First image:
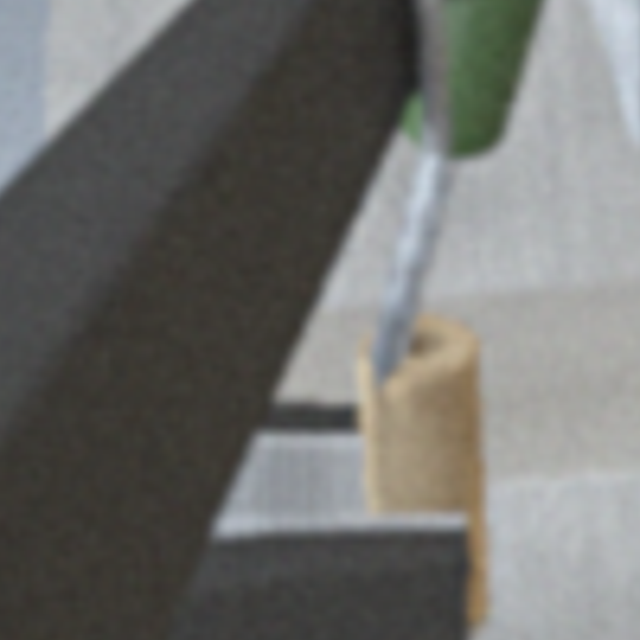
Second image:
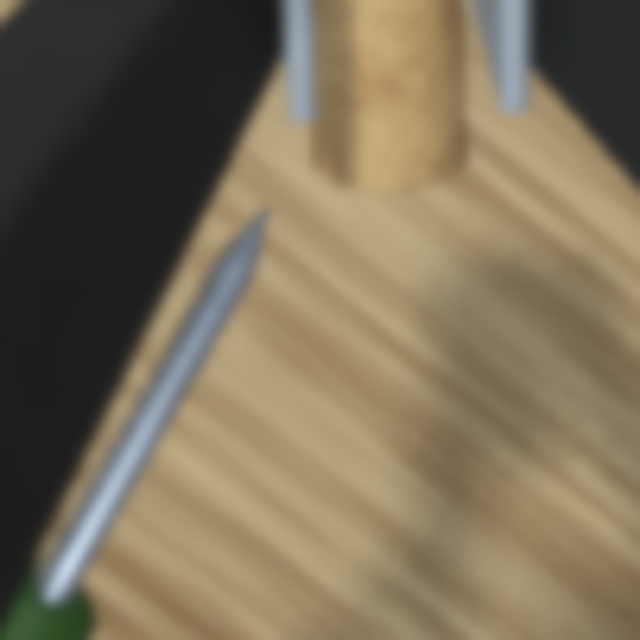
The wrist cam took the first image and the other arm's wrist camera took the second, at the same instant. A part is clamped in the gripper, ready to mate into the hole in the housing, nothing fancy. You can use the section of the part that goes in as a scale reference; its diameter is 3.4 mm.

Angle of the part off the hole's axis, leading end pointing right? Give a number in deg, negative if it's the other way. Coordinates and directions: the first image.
-11

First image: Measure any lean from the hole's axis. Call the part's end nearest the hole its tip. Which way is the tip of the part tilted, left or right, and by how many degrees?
Left, 11 degrees

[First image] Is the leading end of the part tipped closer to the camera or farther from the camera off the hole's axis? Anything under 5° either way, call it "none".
farther

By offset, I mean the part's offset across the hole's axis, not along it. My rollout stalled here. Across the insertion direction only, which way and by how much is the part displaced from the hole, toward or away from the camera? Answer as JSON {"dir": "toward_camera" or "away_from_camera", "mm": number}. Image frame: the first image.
{"dir": "toward_camera", "mm": 9.5}

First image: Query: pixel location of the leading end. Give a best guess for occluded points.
(378, 387)

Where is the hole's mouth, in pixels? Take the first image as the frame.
(418, 343)

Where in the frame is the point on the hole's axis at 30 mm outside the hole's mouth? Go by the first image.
(402, 53)

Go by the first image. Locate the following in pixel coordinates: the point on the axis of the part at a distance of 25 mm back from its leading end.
(421, 227)

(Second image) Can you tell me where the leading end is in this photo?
(266, 209)

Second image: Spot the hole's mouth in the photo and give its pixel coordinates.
(390, 164)

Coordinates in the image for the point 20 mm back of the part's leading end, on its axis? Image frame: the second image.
(152, 412)

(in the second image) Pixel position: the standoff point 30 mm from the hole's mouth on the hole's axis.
(402, 529)

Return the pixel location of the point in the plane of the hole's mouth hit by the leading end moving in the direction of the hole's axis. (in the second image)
(266, 192)

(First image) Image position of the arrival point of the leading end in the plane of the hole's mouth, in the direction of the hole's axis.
(379, 400)

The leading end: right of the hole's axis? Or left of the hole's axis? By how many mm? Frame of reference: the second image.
9.3 mm left

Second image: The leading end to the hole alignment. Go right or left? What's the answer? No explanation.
right
